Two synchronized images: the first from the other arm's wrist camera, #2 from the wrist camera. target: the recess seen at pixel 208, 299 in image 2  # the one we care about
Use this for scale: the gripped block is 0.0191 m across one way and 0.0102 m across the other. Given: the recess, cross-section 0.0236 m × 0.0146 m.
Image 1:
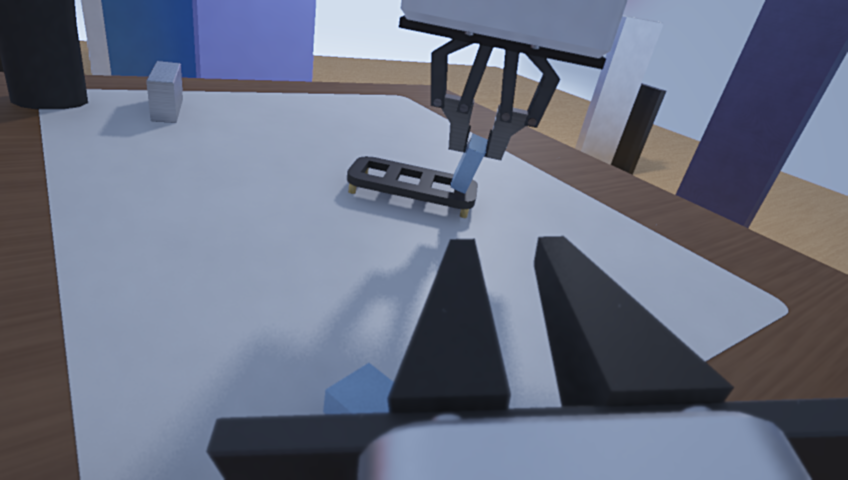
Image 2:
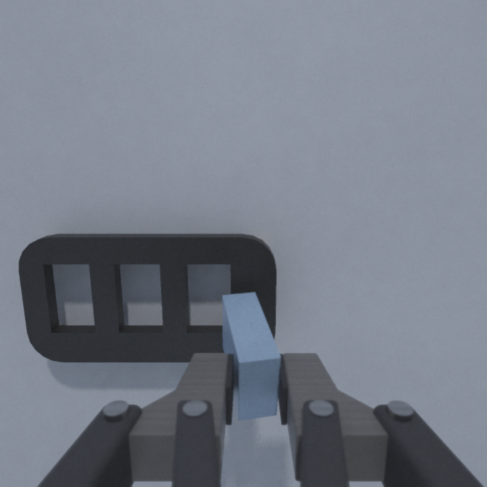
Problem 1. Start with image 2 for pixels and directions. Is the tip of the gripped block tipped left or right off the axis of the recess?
Left
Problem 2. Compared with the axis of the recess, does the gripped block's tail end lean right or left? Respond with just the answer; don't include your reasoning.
Right
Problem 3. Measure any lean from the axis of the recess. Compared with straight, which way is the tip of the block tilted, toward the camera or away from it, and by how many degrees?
Toward the camera, 9°
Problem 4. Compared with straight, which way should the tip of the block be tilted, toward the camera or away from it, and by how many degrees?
Away from the camera, 9°
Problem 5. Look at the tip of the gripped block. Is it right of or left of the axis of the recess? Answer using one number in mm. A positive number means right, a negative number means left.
10.6
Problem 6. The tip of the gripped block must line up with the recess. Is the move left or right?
Left
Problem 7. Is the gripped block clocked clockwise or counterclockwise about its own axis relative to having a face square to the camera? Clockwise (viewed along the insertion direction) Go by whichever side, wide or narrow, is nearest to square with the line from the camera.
Clockwise
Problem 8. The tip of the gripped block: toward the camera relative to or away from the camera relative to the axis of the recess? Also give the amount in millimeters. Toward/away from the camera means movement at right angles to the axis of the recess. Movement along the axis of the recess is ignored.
Away, 3.2 mm
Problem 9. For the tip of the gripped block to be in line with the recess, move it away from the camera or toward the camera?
Toward
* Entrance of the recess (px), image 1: [443, 183]
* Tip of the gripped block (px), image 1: [459, 182]
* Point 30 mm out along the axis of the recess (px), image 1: [453, 138]
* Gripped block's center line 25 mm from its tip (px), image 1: [475, 150]
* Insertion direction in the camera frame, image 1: [-0.17, 0.85, 0.49]
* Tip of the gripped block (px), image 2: [238, 319]
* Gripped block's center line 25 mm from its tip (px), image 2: [254, 376]
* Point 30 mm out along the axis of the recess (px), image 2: [195, 344]
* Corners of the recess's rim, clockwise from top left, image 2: [184, 264], [230, 264], [231, 332], [187, 332]
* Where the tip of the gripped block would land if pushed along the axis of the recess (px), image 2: [238, 313]
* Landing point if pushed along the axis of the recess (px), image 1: [458, 189]
